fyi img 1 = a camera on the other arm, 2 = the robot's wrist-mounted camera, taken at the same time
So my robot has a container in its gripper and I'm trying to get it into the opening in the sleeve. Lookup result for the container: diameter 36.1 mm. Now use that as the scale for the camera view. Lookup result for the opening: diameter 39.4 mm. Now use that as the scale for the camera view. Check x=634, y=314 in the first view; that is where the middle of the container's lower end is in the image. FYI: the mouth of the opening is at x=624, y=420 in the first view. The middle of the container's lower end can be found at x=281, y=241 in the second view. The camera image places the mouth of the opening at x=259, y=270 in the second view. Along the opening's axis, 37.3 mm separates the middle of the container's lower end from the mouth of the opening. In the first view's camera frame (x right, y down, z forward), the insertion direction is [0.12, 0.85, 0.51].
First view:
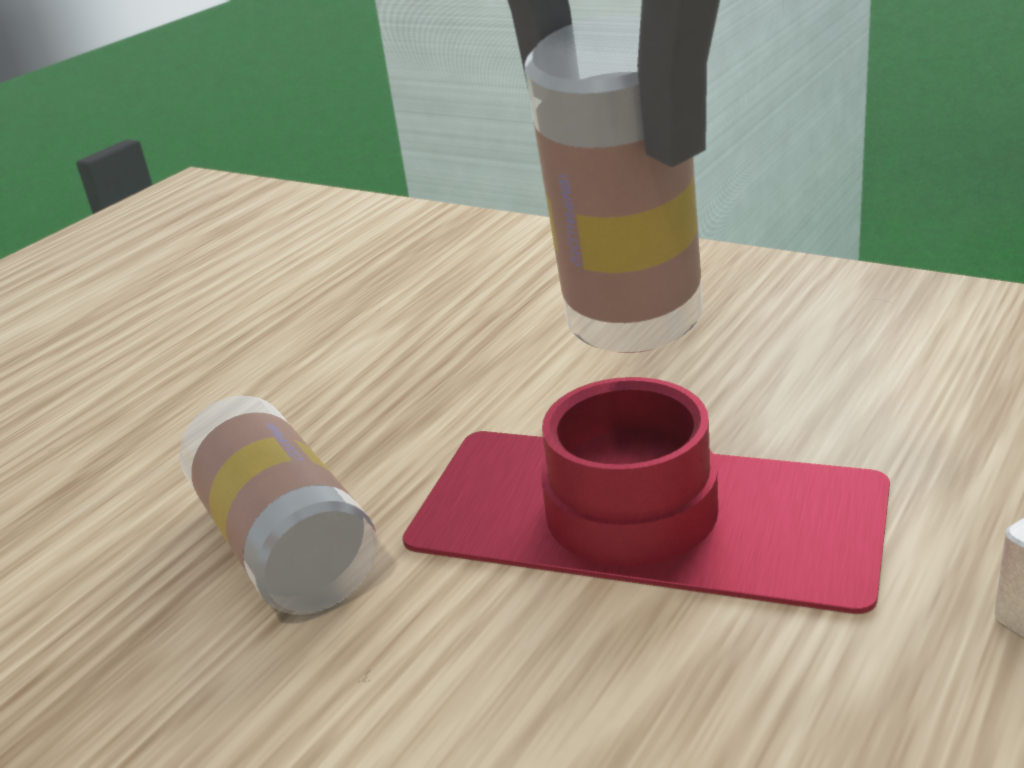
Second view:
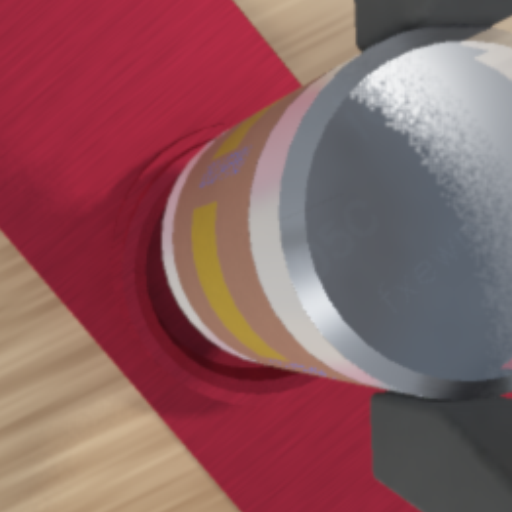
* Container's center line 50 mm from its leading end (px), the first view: x=615, y=147
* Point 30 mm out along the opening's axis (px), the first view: x=617, y=328
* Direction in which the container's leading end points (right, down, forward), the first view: [0.16, 0.75, 0.64]
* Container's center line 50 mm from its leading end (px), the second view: x=386, y=224
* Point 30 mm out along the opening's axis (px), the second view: x=278, y=289
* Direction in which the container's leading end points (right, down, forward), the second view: [-0.14, -0.02, 0.99]
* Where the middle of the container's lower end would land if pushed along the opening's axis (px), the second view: x=257, y=225
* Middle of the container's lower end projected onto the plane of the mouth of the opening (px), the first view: x=642, y=431

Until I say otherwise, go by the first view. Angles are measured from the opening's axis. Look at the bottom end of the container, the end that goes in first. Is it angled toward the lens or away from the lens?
away

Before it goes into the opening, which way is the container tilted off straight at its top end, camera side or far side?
Camera side

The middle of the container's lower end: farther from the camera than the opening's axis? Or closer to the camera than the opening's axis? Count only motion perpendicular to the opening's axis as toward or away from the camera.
Closer

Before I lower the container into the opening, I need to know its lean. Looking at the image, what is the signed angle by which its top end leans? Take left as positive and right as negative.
2°

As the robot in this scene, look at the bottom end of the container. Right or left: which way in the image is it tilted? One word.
right

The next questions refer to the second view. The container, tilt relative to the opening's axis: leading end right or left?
Left

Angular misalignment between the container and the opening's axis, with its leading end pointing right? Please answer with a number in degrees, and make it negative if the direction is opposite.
-7
